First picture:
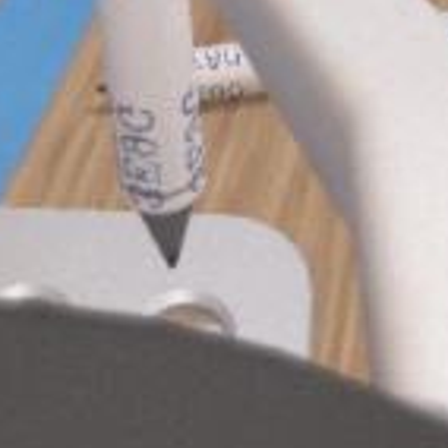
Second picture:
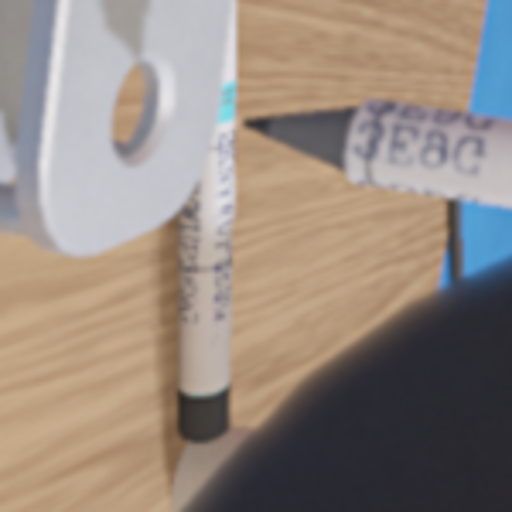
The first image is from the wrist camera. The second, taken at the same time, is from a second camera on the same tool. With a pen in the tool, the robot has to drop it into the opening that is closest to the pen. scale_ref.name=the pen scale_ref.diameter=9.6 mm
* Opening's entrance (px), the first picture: (182, 335)
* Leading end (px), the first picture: (172, 265)
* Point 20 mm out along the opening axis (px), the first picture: (168, 209)
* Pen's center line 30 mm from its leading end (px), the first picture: (148, 60)
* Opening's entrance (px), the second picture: (144, 109)
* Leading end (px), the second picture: (244, 122)
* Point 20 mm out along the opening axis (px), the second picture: (324, 137)
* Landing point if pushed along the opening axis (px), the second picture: (145, 107)
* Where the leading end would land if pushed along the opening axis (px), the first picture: (180, 333)
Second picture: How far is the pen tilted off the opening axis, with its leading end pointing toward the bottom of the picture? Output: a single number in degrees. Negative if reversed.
0
